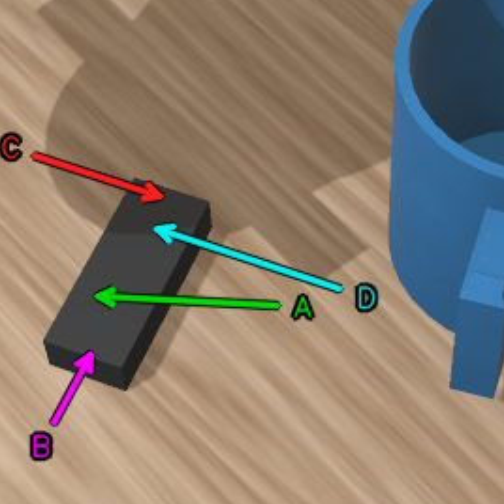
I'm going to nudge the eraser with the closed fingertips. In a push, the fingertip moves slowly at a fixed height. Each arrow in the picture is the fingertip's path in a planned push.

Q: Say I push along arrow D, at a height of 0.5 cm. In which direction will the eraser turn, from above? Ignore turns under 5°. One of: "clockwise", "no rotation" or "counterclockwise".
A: counterclockwise

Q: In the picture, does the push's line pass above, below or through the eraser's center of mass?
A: Above it

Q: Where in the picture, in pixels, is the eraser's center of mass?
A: (130, 282)

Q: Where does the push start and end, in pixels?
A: From (339, 288) to (157, 228)
